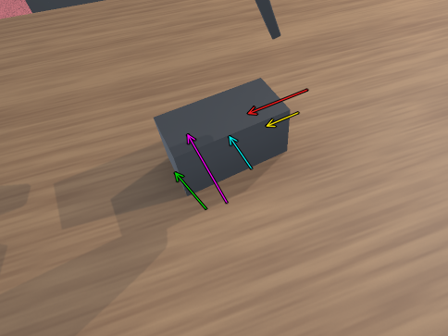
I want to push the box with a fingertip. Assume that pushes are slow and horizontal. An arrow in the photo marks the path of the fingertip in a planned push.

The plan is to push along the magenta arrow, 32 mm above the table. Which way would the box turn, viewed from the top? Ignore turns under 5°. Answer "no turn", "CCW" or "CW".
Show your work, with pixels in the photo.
The push goes from (226, 202) to (187, 135).
In the photo, it goes mostly up.
The center of mass is at (225, 135). Projected to the push's height, it's at (223, 122).
The push's line passes left of the center of mass.
Pushing up, left of the center of mass, turns it clockwise.
Answer: CW
